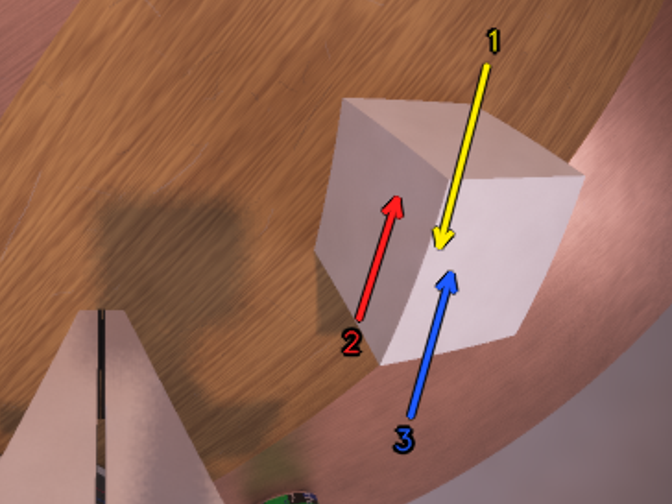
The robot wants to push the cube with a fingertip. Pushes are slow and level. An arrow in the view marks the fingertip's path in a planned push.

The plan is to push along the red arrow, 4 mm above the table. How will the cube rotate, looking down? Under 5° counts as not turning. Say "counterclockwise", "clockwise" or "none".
none
